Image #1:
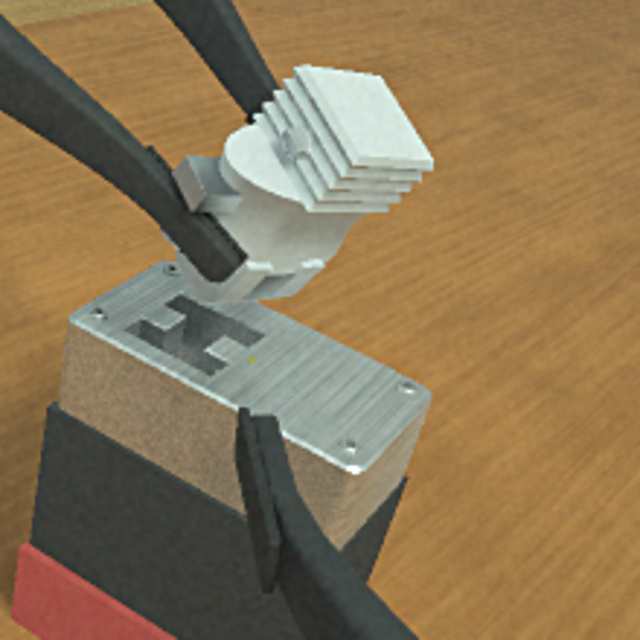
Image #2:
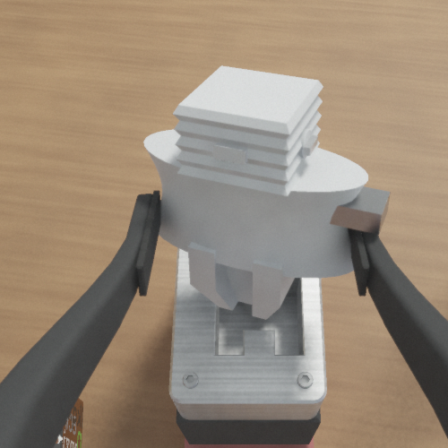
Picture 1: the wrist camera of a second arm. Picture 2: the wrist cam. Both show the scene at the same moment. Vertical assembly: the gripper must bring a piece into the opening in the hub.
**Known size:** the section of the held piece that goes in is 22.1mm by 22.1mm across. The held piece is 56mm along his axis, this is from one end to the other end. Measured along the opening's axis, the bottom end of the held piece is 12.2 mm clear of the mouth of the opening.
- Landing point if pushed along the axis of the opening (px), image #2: (251, 312)

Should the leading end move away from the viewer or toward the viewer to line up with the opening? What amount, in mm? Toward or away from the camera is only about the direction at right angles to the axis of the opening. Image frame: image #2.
0 mm
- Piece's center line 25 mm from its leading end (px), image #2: (251, 215)
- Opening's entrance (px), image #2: (259, 311)
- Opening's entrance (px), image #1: (195, 331)
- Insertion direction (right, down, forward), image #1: [-0.11, 0.79, 0.60]
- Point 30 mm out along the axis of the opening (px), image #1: (220, 210)

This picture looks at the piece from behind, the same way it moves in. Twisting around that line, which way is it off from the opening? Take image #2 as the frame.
Clockwise.

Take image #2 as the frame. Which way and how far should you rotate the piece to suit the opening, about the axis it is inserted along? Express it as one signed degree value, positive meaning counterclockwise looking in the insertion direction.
+21°
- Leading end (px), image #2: (251, 297)
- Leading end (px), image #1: (208, 280)

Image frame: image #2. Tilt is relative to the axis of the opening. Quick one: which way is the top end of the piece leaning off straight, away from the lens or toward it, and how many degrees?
Away from the lens, 28°

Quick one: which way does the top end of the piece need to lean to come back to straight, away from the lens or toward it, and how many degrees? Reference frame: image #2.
Toward the lens, 28°
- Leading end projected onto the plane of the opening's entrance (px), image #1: (198, 327)
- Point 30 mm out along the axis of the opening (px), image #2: (260, 269)

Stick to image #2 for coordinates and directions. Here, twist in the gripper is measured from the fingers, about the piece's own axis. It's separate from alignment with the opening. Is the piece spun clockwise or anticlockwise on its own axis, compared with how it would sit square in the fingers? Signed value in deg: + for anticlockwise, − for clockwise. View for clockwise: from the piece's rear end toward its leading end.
-21
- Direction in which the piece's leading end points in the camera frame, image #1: [-0.46, 0.49, 0.74]

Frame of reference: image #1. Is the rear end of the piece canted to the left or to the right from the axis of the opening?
Right

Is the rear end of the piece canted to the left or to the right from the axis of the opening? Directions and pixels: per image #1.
Right

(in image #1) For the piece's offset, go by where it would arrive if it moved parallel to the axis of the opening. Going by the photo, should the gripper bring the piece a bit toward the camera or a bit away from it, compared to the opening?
A bit toward the camera, 2 mm.

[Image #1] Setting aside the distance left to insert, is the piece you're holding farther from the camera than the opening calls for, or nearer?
Farther
